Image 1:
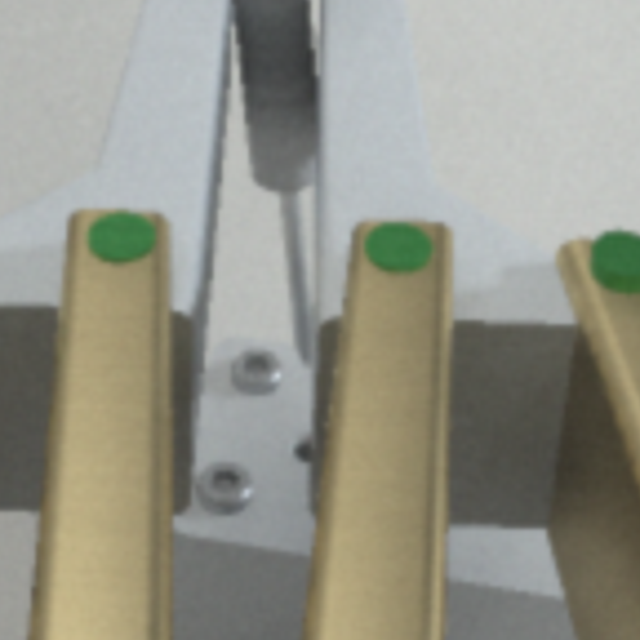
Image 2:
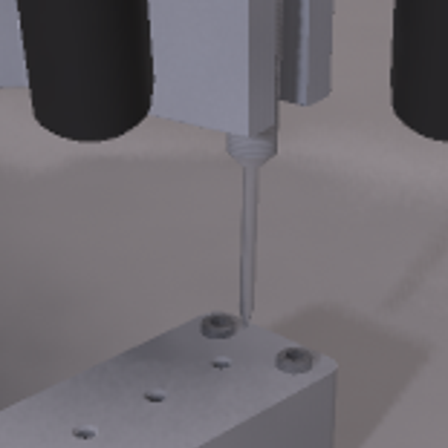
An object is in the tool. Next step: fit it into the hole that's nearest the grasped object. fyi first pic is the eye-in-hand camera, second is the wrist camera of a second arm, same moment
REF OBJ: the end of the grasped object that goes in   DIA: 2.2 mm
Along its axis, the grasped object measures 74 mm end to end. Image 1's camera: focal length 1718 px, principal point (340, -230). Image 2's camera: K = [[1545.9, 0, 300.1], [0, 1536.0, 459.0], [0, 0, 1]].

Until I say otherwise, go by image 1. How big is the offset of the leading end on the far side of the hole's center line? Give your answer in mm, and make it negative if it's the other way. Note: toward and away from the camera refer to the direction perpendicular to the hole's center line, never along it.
+4.1

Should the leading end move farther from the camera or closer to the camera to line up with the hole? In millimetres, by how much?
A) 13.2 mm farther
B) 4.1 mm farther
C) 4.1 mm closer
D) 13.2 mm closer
C

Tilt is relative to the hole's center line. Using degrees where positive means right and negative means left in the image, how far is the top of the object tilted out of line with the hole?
-6°

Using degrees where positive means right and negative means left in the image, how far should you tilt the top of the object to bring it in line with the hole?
6°

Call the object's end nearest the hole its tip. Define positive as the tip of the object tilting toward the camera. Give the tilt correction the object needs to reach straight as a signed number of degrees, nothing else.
3
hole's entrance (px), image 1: (306, 447)
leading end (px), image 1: (307, 367)
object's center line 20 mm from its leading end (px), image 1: (292, 218)
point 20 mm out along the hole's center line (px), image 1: (314, 296)
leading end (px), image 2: (245, 328)
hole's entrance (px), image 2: (221, 362)
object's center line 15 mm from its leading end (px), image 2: (249, 230)
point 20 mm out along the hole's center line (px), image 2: (221, 239)
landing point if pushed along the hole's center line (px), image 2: (245, 369)
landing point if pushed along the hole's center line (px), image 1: (304, 416)
